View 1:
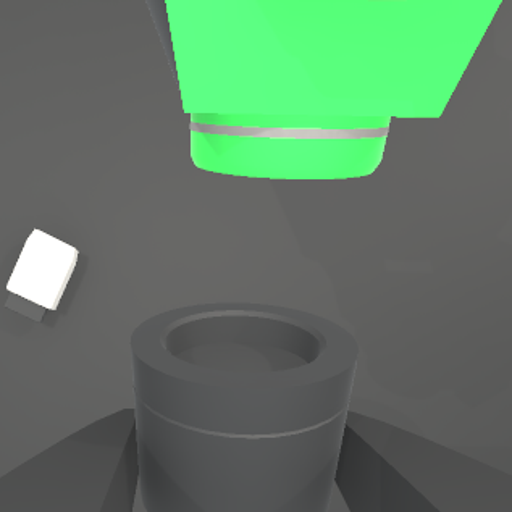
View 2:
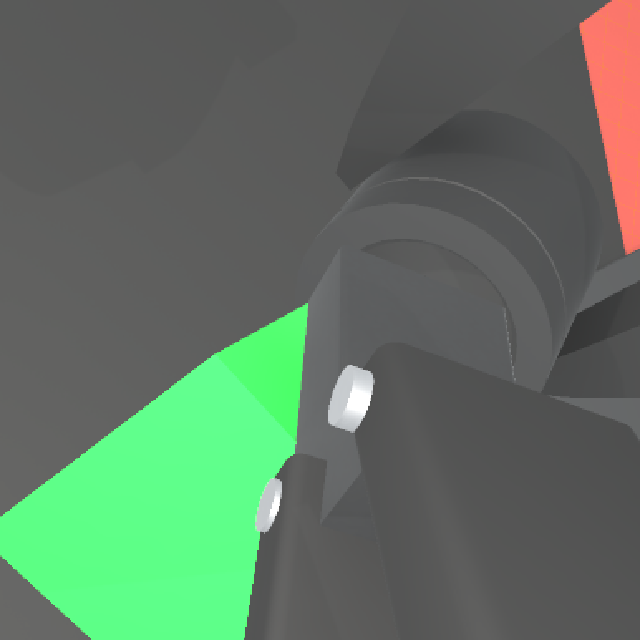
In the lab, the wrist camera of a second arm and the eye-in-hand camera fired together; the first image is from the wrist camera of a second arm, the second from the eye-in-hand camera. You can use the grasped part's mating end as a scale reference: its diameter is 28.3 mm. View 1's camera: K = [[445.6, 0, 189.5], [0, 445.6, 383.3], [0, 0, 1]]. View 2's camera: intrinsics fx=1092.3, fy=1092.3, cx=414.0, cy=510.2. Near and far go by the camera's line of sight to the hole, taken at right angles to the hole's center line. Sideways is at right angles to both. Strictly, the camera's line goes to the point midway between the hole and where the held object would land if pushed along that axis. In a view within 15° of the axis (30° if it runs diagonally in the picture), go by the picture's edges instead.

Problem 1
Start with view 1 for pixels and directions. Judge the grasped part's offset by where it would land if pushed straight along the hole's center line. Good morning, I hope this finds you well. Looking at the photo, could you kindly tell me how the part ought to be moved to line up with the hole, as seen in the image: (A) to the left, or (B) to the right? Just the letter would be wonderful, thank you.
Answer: A

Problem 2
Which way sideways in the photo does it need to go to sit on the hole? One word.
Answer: left

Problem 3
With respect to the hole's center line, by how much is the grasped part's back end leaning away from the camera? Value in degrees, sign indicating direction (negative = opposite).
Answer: -5

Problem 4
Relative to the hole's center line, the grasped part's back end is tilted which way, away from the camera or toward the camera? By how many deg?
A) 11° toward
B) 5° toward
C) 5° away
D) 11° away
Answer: B

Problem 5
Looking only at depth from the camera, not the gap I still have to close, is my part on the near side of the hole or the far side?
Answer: It's on the near side.

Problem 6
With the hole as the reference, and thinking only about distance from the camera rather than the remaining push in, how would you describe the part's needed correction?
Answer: Further from the camera

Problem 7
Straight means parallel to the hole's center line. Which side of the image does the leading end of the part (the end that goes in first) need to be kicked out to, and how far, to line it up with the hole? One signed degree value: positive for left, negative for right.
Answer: -2°

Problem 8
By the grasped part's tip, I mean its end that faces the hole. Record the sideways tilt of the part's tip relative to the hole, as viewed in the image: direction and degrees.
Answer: Left, 2°
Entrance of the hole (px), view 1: (241, 336)
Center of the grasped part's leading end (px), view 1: (281, 165)
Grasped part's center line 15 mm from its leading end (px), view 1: (295, 43)
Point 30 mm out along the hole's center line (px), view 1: (252, 160)
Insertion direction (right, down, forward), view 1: [0.00, 0.89, 0.47]
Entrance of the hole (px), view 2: (419, 331)
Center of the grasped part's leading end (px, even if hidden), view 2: (341, 412)
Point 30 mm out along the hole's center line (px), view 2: (347, 445)
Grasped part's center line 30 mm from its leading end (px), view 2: (254, 551)
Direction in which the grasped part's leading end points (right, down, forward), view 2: [0.28, -0.59, 0.76]
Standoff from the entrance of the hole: 29.3 mm
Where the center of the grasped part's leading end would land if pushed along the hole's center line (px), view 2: (414, 302)
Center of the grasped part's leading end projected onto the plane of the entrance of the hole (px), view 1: (266, 341)

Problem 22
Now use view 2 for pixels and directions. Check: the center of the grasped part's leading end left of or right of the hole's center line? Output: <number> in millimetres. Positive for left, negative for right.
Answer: 3.1

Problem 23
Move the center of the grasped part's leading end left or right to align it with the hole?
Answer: Right
